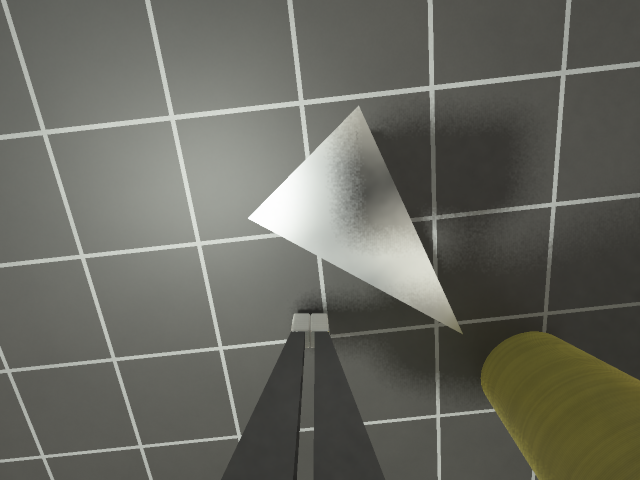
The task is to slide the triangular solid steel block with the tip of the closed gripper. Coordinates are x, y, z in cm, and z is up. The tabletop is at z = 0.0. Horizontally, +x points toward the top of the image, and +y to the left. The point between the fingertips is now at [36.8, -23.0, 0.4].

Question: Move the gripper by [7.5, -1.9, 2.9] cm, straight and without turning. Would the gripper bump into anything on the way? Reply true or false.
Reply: true
